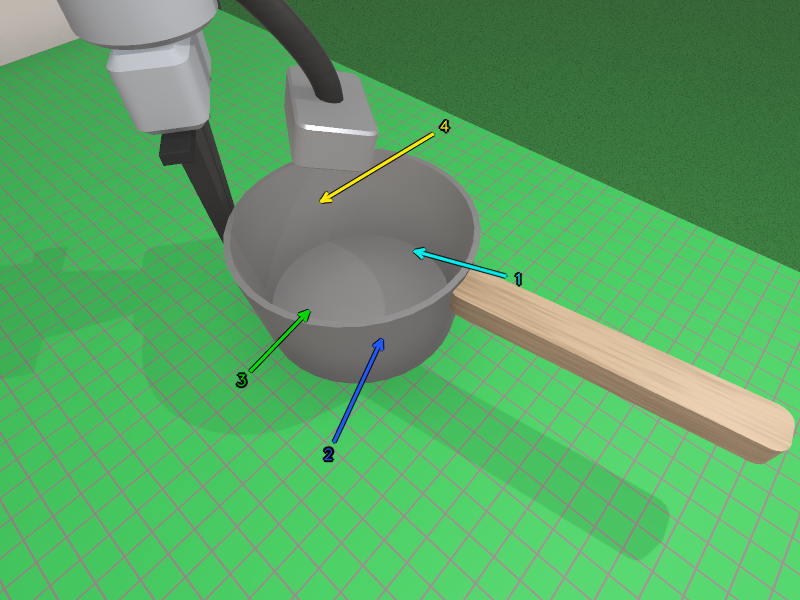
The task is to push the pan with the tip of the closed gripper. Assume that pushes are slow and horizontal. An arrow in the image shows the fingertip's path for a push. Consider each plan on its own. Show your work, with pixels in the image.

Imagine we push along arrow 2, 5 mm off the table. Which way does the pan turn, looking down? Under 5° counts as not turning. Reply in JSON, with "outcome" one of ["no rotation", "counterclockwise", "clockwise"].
Center of mass: [371, 279]
Path: [334, 441] to [381, 340]
Looking along the push, its line passes 15 mm right of the center of mass.
Pushing on the right turns it counterclockwise.
Answer: {"outcome": "counterclockwise"}

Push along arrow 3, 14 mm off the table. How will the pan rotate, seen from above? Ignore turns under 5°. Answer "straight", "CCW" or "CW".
Center of mass: [371, 279]
Path: [250, 370] to [307, 311]
Looking along the push, its line passes 24 mm left of the center of mass.
Pushing on the left turns it clockwise.
Answer: CW
